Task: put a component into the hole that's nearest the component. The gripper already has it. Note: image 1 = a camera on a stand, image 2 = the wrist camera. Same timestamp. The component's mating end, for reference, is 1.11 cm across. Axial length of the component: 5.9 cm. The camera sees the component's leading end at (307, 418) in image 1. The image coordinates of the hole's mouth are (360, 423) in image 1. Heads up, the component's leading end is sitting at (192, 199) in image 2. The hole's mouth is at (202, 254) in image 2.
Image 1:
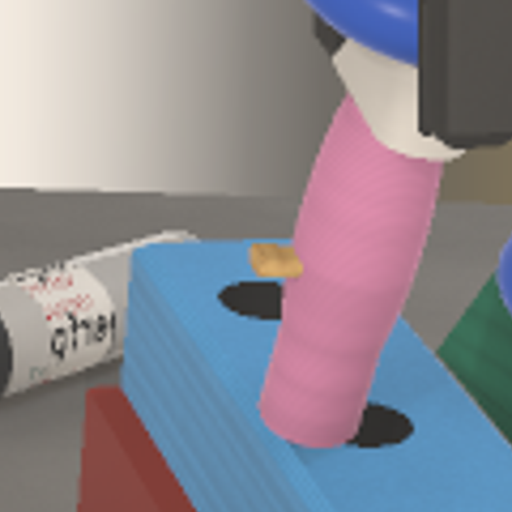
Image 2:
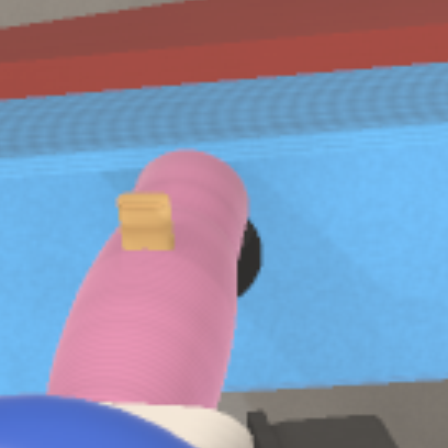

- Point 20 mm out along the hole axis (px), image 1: (379, 254)
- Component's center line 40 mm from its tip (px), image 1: (398, 100)
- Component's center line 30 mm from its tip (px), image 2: (134, 380)
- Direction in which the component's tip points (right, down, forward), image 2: [0.27, -0.35, 0.90]
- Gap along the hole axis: 1.2 mm
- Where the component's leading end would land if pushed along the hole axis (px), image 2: (191, 194)
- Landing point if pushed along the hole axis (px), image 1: (306, 429)

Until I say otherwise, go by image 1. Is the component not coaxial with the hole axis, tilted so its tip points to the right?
No

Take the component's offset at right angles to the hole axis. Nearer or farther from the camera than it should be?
nearer

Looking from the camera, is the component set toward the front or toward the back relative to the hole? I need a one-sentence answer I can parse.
It is set toward the front.

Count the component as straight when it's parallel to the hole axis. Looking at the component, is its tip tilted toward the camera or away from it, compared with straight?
away

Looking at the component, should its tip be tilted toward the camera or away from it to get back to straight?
toward

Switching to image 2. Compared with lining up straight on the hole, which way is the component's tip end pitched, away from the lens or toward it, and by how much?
Toward the lens, 5°
